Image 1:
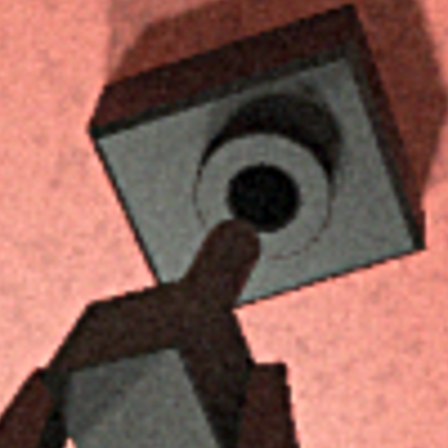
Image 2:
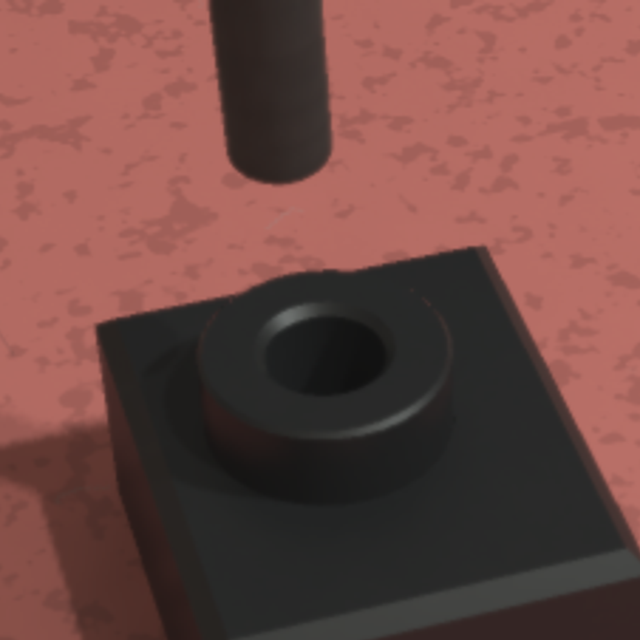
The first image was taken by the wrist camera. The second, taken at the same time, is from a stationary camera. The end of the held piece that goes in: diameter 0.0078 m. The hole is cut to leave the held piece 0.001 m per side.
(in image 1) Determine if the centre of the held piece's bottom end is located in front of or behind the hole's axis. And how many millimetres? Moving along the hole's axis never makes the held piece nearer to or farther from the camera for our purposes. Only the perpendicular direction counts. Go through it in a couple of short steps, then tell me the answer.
Image 1: leading end at [235, 243], hole at [263, 198]
Image 2: leading end at [280, 152], hole at [324, 348]
Let g be the gap along the axis, d the offset away from image 1's camera, and s the offset to the right in image 1
s ≈ -3.0 mm
In image 1 it looks 6.6 mm out along the axis: 0.39 g + 0.92 d + 0.01 s = 6.6
In image 2 it looks 14.4 mm out along the axis: 0.75 g - 0.18 d + 0.63 s = 14.4
Solving: g = 21.3 mm, d = -1.8 mm
Answer: in front, 1.8 mm
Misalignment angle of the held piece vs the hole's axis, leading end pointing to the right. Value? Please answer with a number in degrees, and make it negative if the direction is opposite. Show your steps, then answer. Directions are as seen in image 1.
Leading end at [235, 243]
50 mm back along its center line: [138, 422]
If it were straight, that would be at [204, 427]
The difference has a component of 65.9 px to the left
At about 8.99 px/mm, that's 65.9 / 8.99 = 7.3 mm
Its rear end leans asin(7.3 / 50) = 8° that way, so its leading end points to the right
Answer: 8
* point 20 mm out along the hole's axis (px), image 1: [255, 254]
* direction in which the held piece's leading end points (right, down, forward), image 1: [0.13, -0.50, 0.85]
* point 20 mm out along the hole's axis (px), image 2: [312, 144]
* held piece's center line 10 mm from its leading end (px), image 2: [270, 50]
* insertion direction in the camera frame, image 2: [-0.02, 0.66, 0.75]
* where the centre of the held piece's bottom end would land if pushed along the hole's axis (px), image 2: [295, 369]
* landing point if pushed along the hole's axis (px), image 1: [245, 184]
